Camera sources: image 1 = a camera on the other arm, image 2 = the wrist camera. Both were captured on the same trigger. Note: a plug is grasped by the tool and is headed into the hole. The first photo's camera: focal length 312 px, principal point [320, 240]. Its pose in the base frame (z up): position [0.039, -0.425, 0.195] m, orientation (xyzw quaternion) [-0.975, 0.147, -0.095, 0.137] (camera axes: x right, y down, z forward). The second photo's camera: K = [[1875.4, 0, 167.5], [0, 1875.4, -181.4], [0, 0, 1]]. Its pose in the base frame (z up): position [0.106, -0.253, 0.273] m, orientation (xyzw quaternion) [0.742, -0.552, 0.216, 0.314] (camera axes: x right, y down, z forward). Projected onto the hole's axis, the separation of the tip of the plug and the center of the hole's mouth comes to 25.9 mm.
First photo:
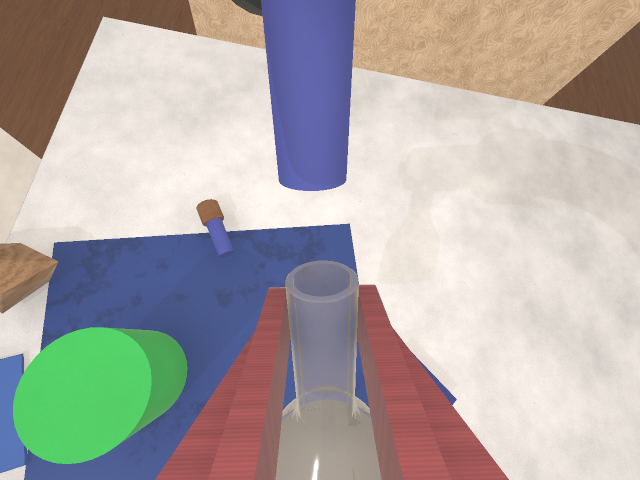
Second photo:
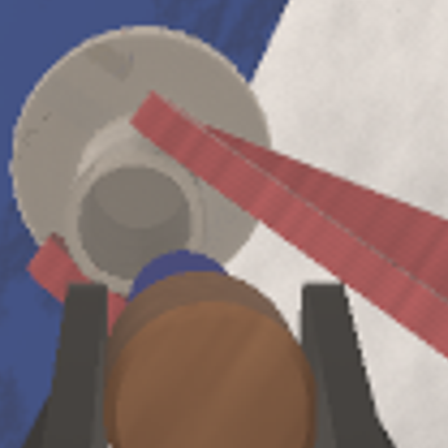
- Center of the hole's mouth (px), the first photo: [321, 278]
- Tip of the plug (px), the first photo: [312, 179]
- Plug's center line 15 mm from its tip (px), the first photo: [310, 82]
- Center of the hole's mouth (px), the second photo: [134, 222]
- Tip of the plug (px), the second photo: [183, 307]
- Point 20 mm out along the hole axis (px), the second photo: [131, 248]
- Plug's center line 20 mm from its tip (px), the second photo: [194, 347]
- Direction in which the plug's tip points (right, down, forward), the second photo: [-0.04, 0.07, 1.00]
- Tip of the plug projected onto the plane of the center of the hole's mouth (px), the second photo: [181, 267]
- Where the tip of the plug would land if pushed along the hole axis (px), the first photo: [317, 298]
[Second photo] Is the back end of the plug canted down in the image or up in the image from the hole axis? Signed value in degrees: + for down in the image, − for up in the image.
0.5
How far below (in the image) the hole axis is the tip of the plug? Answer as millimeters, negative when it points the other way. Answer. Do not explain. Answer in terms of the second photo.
5
